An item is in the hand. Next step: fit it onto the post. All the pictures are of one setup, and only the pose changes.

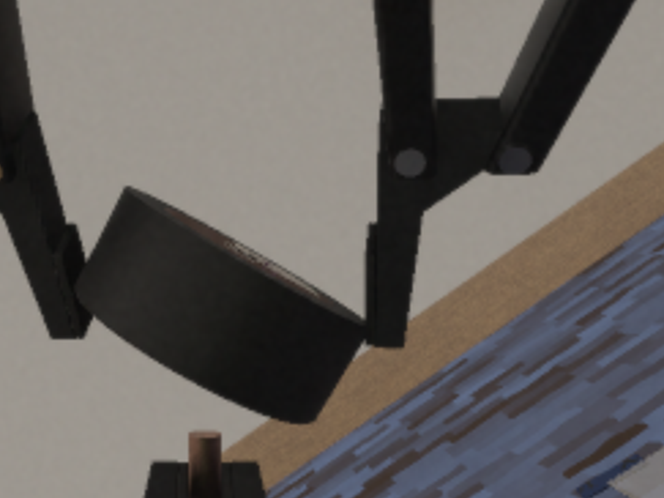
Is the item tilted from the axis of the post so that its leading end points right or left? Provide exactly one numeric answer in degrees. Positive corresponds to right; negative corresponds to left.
-29
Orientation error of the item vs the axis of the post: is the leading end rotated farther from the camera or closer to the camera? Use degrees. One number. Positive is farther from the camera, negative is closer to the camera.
+4
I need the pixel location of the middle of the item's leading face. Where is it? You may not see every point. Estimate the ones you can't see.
x=195, y=353
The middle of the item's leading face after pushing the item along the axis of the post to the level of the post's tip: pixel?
x=196, y=433
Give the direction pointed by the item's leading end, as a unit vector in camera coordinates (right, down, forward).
[-0.48, 0.84, 0.25]

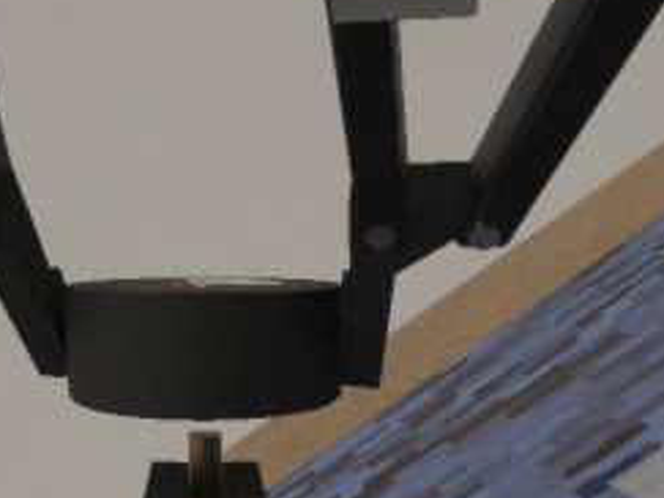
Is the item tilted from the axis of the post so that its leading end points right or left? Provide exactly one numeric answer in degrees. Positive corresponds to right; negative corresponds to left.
0
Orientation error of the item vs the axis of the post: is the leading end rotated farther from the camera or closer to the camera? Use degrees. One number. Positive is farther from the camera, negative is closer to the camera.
0
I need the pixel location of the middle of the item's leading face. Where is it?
x=204, y=394
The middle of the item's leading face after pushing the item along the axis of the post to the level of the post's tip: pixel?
x=204, y=434
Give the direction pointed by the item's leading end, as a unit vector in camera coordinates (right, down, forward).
[0.00, 0.97, 0.22]

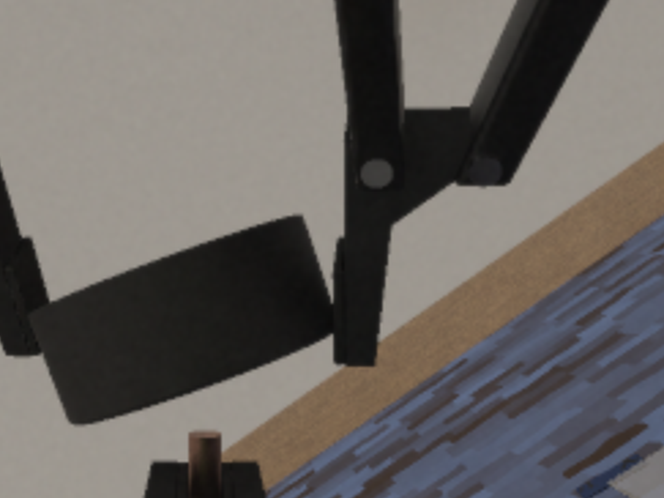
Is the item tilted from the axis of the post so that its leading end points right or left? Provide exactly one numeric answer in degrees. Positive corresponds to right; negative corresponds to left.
+20
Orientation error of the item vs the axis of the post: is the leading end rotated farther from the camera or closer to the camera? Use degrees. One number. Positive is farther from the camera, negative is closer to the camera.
-5
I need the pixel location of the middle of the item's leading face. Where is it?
x=204, y=376
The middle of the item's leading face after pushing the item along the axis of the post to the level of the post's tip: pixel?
x=204, y=443
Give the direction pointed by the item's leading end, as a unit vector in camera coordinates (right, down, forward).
[0.34, 0.93, 0.14]

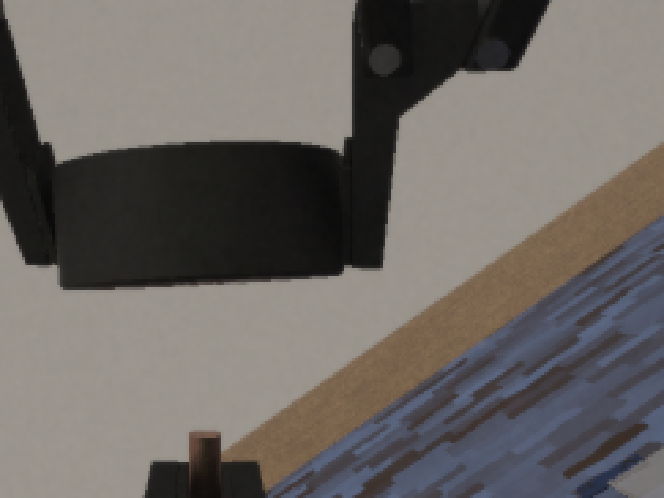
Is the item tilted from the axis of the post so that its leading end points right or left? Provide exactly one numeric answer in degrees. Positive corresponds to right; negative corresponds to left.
+3
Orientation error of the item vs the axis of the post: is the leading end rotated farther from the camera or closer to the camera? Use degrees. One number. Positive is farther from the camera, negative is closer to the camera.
-4
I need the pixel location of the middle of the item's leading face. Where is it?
x=202, y=283
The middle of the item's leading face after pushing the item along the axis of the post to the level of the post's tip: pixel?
x=202, y=436
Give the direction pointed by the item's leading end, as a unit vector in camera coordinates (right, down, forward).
[0.05, 0.99, 0.16]

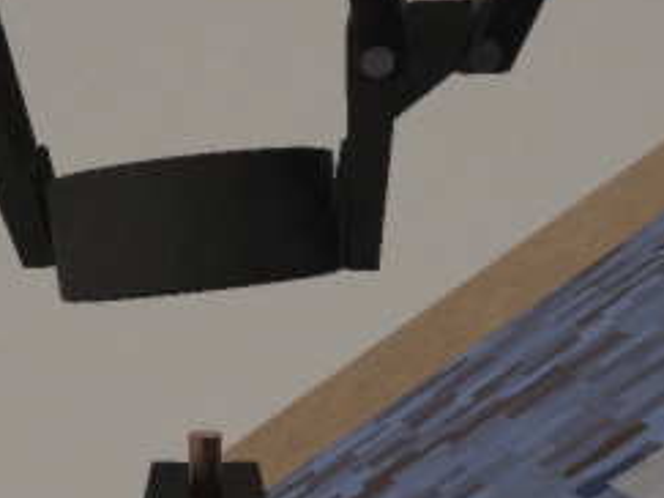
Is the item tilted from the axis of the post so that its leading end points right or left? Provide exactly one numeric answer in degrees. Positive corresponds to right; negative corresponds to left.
+6
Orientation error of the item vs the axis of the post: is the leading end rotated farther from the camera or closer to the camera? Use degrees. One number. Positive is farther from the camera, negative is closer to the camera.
-1
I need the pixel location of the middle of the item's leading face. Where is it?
x=201, y=286
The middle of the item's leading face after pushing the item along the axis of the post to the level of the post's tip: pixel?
x=201, y=435
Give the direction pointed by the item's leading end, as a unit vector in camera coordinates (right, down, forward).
[0.11, 0.97, 0.20]

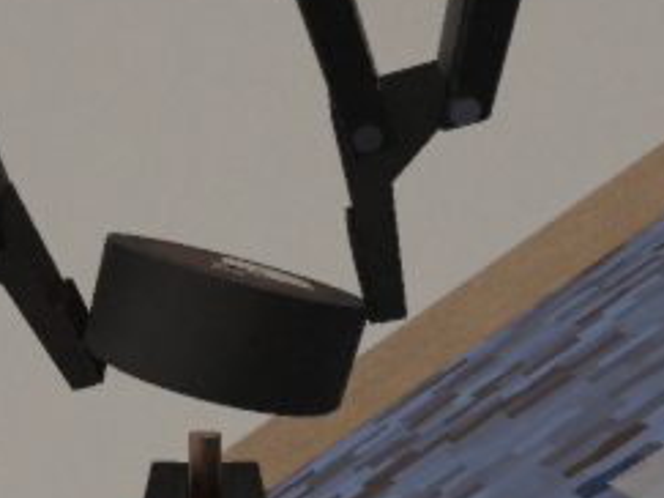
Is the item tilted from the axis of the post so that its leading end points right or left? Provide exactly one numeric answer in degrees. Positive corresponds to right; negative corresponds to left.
-14
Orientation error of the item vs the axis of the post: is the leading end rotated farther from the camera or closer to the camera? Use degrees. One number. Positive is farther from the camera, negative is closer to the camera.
+3
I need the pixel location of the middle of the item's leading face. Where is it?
x=212, y=372
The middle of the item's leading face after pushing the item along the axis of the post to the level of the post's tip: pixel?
x=211, y=427
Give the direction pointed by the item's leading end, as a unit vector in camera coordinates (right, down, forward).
[-0.25, 0.93, 0.27]

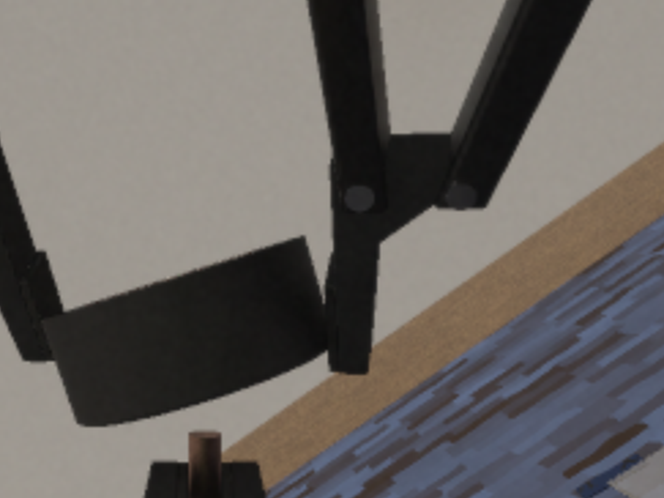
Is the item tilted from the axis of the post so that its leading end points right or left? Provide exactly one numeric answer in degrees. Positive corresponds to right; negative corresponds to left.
+18
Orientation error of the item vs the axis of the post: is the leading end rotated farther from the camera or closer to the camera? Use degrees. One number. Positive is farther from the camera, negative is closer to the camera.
-2
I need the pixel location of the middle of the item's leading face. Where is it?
x=205, y=382
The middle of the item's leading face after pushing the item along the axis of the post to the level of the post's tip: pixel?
x=205, y=432
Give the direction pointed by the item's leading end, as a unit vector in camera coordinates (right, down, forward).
[0.30, 0.93, 0.19]
